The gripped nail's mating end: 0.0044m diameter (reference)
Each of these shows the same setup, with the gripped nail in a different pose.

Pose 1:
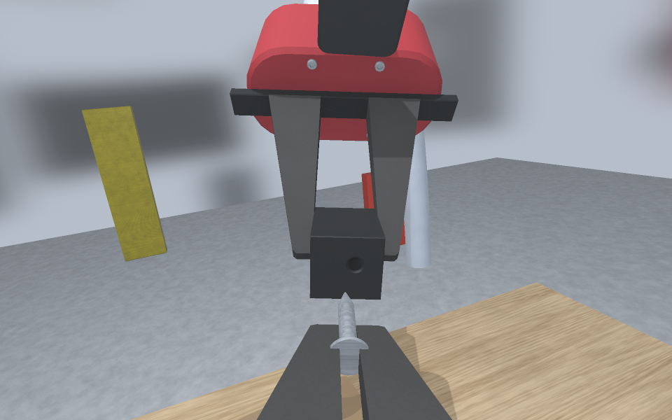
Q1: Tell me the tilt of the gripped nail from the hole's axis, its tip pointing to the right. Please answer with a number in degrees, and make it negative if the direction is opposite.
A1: 0.0

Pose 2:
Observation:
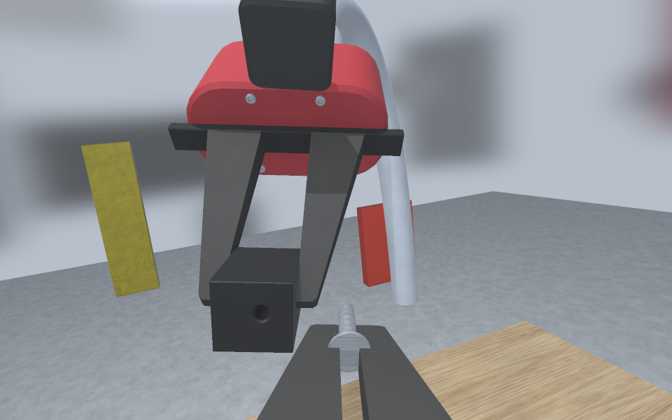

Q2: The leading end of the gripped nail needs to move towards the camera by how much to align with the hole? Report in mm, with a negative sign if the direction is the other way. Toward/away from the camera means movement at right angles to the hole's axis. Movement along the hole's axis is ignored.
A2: -10.9

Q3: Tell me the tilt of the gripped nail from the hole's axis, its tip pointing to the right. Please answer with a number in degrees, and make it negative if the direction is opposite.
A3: 0.0

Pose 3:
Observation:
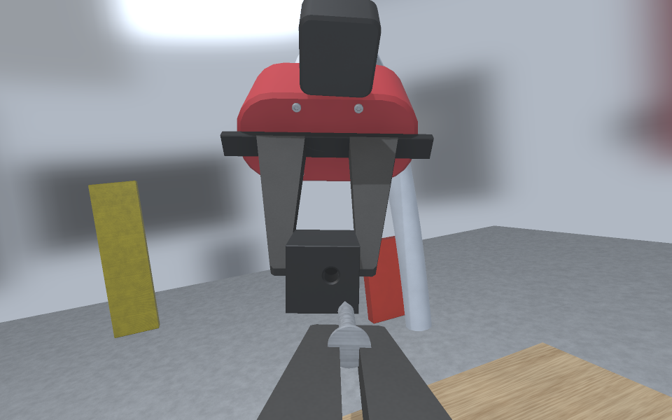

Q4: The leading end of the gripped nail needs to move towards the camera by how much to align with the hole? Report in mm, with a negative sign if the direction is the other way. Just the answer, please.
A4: 3.5

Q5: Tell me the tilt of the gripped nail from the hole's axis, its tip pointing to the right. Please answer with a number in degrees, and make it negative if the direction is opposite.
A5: 0.0

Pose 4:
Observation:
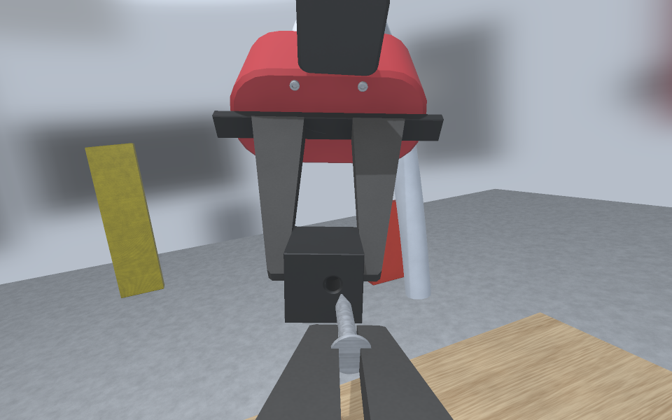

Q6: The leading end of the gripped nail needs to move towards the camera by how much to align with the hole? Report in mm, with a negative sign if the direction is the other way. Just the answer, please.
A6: -0.3

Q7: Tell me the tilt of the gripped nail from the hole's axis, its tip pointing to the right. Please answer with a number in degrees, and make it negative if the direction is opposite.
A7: -3.0

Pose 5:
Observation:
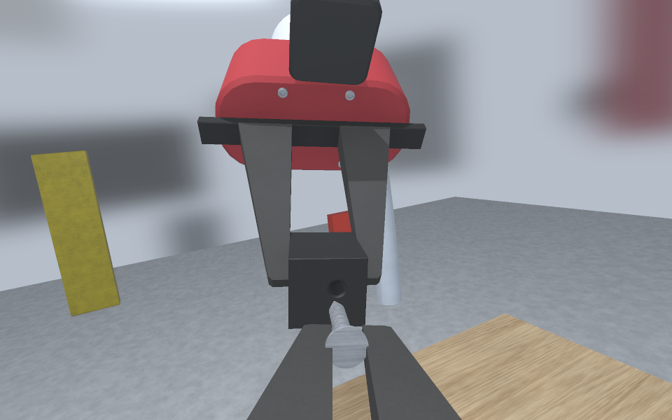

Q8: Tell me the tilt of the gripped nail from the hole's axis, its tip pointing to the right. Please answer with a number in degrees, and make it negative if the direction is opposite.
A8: -0.9

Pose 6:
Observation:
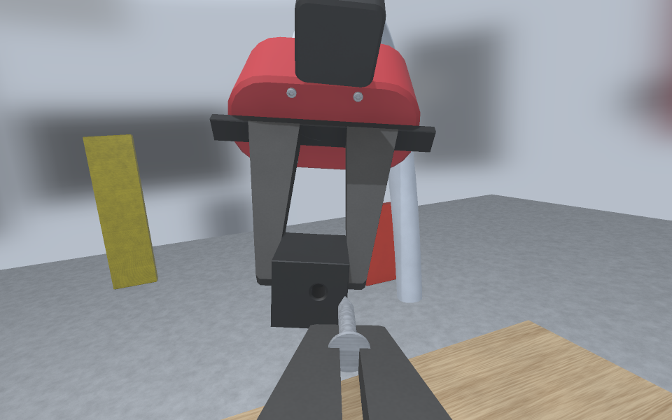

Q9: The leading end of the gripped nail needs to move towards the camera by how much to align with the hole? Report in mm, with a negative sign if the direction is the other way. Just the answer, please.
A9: -3.9

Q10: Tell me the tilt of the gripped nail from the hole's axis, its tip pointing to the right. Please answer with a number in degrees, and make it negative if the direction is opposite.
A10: 0.0

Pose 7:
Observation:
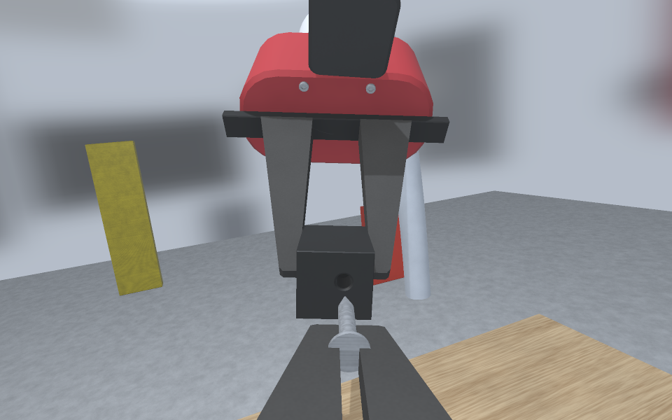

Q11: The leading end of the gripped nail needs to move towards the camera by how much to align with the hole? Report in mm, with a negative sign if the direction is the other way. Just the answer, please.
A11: 0.0

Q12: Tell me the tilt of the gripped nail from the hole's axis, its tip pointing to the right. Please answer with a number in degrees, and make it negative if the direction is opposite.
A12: 0.0

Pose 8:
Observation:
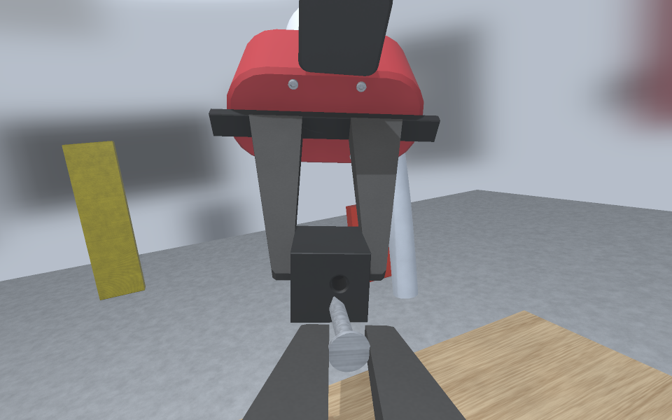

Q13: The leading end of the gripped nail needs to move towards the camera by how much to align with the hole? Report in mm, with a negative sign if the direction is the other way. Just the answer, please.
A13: 0.4

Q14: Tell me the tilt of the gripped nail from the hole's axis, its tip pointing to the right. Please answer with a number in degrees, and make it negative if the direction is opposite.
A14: -4.5
